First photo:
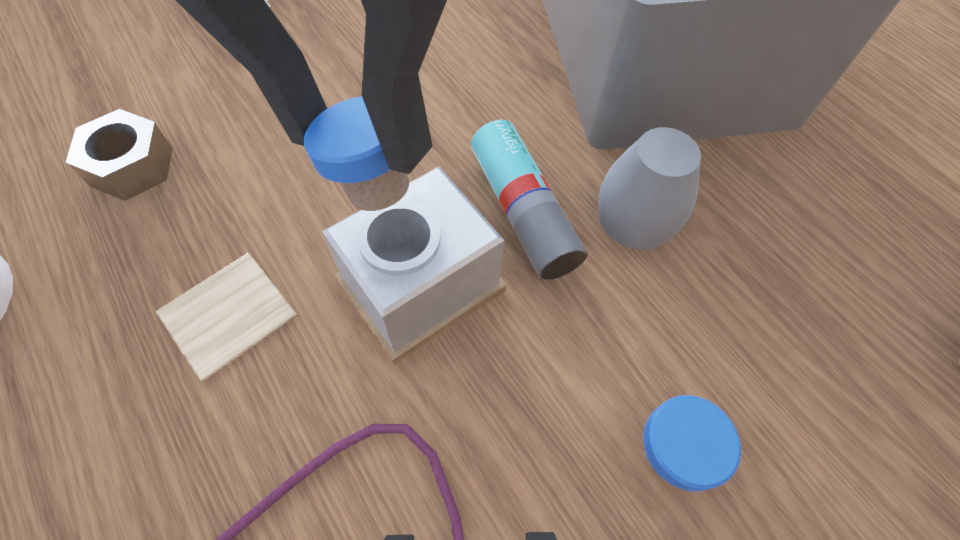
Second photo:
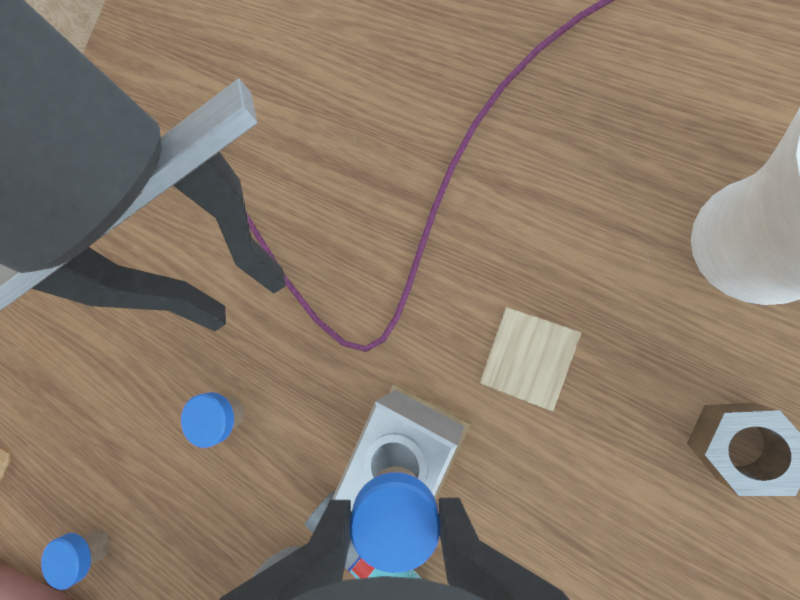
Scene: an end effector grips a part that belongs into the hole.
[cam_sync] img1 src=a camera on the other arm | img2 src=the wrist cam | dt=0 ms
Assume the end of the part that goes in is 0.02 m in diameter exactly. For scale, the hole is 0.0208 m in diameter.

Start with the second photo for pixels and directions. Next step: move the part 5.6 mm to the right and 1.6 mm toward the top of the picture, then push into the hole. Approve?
Not yet. That move goes the wrong way. Swing the part's back end 14° to the left and 4° toward the top of the picture, pivoting on its leading end. Move the part 5.6 mm to the left and 1.6 mm toward the top of the picture. Then push it straight in.
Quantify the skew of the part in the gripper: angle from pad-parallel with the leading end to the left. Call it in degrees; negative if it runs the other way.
0
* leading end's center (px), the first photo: (379, 188)
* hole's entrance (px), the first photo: (398, 234)
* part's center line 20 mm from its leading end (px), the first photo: (357, 135)
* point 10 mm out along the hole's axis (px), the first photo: (395, 217)
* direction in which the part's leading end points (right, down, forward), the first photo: [0.16, 0.62, 0.76]
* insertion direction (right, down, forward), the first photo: [-0.02, 0.48, 0.88]
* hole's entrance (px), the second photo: (394, 467)
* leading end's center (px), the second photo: (395, 492)
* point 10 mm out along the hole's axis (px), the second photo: (388, 476)
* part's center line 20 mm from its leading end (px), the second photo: (395, 523)
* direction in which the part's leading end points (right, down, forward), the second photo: [0.00, -0.01, 1.00]
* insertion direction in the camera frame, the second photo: [0.25, 0.06, 0.97]
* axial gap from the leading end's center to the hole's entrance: 19.2 mm
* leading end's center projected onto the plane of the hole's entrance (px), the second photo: (408, 473)
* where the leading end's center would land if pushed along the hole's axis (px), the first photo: (387, 223)
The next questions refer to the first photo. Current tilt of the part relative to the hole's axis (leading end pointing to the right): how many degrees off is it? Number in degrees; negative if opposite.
7
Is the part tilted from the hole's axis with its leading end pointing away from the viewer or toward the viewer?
toward
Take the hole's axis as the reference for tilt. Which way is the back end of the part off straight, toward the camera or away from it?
Away from the camera, by 13°.
